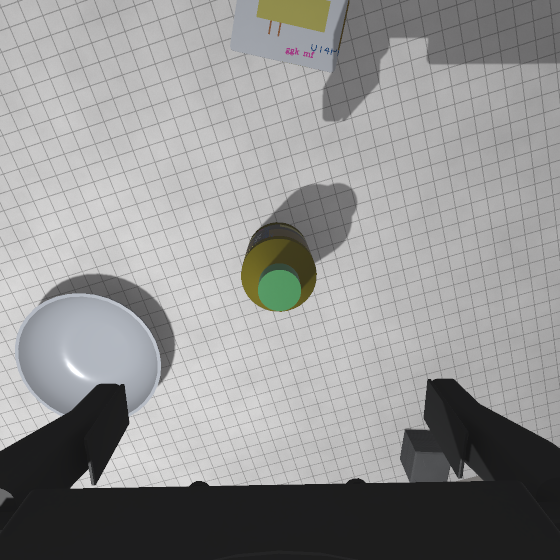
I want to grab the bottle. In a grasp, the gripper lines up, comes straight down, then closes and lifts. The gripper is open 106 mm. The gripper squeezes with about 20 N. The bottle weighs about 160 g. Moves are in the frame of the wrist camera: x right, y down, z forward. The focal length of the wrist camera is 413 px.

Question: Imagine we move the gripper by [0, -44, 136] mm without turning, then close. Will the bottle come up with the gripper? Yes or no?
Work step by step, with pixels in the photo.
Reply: Open fingertips: [201, 280] and [355, 278]
Their height above the table: 97 mm
Way in: clear.
The fingers overlap it by 18 mm from their tips.
Width at the pads: 27 mm
Once gripped, the pads press on it head-on.
Weight: about 160 g
Center of mass: [278, 265], 2 mm horizontally from the middle of where it's gripped
The pads can hold that.
Answer: Yes

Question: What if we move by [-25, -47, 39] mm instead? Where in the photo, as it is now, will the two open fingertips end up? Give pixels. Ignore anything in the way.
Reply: [104, 271] and [339, 269]

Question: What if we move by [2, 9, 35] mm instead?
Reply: [160, 399] and [400, 395]

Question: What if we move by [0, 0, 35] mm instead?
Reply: [156, 379] and [397, 376]
